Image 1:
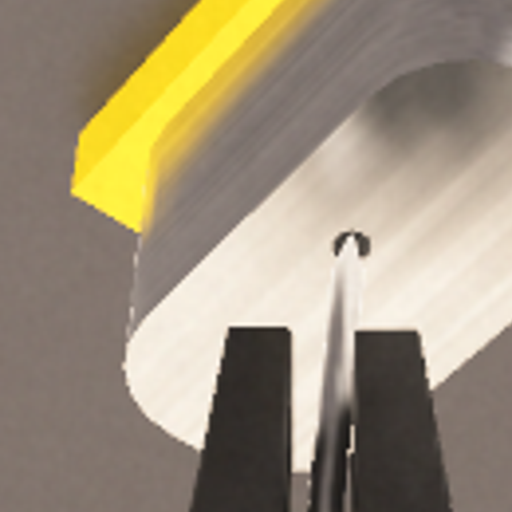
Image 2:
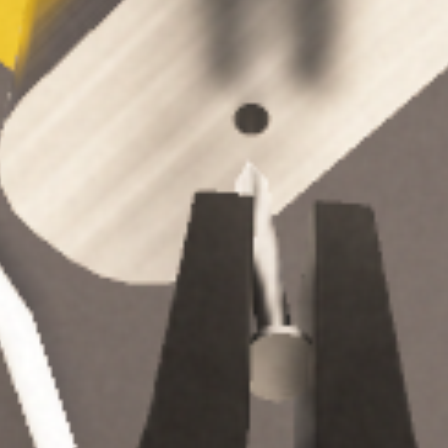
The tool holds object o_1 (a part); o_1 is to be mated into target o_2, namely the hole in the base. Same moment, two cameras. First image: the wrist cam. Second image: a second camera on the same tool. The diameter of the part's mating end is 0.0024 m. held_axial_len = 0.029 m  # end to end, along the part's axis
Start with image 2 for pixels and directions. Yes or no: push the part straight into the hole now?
No. Tilt the part's rear end 4° left and 6° away from the camera, pivoting on its tip. Shift the part 2.7 mm towards the camera. Then push it straight in.
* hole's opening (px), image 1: (351, 246)
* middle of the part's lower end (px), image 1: (351, 236)
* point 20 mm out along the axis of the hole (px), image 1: (350, 443)
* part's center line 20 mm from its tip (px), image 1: (330, 459)
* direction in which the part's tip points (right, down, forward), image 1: [0.07, -0.79, 0.62]
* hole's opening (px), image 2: (251, 119)
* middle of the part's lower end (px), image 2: (249, 163)
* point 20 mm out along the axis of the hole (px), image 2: (250, 270)
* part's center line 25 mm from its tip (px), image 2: (274, 332)
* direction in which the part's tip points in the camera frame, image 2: [-0.09, -0.51, 0.86]
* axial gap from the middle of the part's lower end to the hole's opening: 2.1 mm
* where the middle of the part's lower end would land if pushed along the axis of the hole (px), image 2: (249, 149)
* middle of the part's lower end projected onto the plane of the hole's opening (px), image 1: (351, 217)
